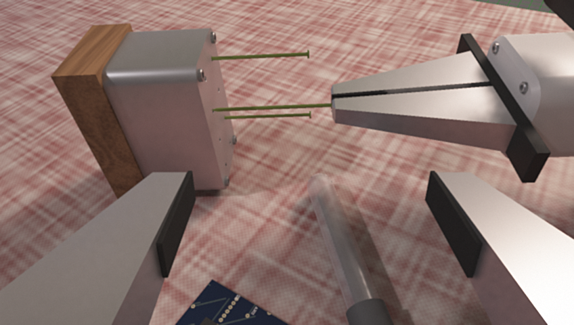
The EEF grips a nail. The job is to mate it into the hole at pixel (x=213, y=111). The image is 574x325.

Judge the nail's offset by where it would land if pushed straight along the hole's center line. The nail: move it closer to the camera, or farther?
Farther
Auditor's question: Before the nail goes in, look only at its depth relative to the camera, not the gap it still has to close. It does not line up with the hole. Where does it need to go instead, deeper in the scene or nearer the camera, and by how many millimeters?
Deeper in the scene, 7.4 mm
